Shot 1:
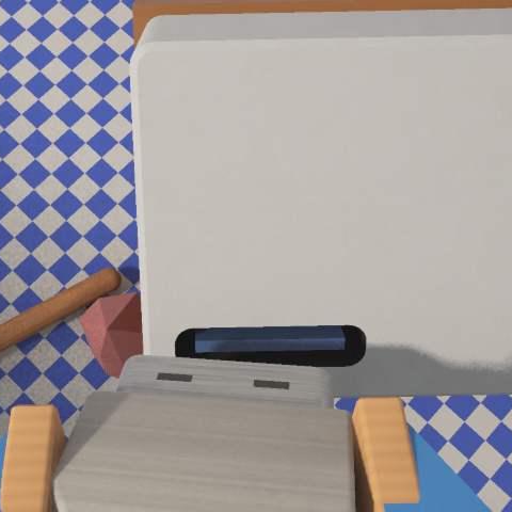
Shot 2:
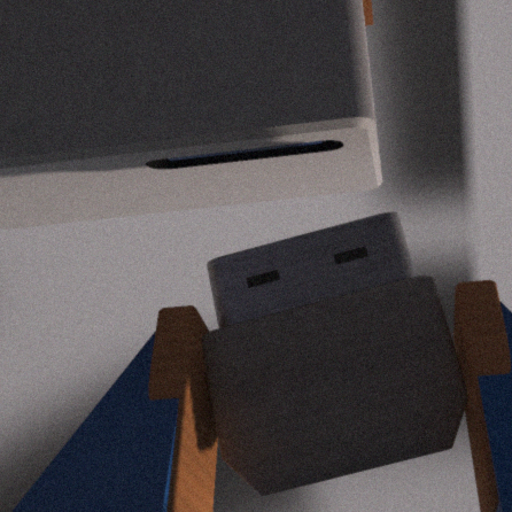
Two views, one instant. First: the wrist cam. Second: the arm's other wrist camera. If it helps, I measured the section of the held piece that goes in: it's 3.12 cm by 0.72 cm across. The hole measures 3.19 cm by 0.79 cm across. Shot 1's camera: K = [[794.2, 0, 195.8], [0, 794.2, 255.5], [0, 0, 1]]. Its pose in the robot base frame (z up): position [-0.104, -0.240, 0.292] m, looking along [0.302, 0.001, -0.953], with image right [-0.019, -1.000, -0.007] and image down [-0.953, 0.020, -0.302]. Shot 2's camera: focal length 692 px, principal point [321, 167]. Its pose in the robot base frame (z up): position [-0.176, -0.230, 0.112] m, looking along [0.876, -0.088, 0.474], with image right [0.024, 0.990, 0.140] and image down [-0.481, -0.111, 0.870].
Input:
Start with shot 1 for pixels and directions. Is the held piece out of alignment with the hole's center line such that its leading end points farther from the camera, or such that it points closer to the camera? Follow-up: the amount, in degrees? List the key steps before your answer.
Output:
Leading end at [227, 379]
20 mm back along its center line: [208, 474]
If it were straight, that would be at [233, 462]
The difference has a component of 10.9 px farther from the camera
At about 6.54 px/mm, that's 10.9 / 6.54 = 1.7 mm
Its back end leans asin(1.7 / 20) = 5° that way, so its leading end points closer to the camera
Final answer: 5° closer
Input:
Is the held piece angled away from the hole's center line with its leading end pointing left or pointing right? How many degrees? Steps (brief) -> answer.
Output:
Leading end at [227, 379]
20 mm back along its center line: [208, 474]
If it were straight, that would be at [233, 462]
The difference has a component of 27.0 px left
At about 7.91 px/mm, that's 27.0 / 7.91 = 3.4 mm
Its back end leans asin(3.4 / 20) = 10° that way, so its leading end points right
Final answer: 10° right
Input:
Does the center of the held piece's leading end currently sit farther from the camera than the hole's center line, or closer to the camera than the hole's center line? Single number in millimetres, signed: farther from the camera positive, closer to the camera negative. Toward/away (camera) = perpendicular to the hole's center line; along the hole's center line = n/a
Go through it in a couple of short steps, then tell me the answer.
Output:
Shot 1: leading end at [227, 379], hole at [270, 347]
Shot 2: leading end at [302, 239], hole at [244, 155]
Let g be the gap along the axis, d the offset away from shot 1's camera, and s the offset to the right in shot 1
s ≈ -7.4 mm
In shot 1 it looks 3.5 mm out along the axis: 0.49 g + 0.87 d + 0.05 s = 3.5
In shot 2 it looks 13.9 mm out along the axis: 0.97 g - 0.21 d + 0.07 s = 13.9
Solving: g = 14.1 mm, d = -3.5 mm
Final answer: -3.5
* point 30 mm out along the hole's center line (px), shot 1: [291, 458]
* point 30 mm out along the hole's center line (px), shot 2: [258, 348]
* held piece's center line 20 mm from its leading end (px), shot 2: [333, 367]
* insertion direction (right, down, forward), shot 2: [-0.09, -0.98, 0.20]
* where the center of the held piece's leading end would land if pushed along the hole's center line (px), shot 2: [295, 153]
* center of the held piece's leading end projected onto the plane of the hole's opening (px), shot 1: [223, 335]
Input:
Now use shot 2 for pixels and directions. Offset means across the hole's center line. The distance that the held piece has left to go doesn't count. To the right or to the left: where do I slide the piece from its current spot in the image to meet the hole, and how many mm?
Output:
To the left, 8.1 mm
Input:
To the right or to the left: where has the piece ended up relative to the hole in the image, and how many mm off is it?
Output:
To the right, 8.1 mm
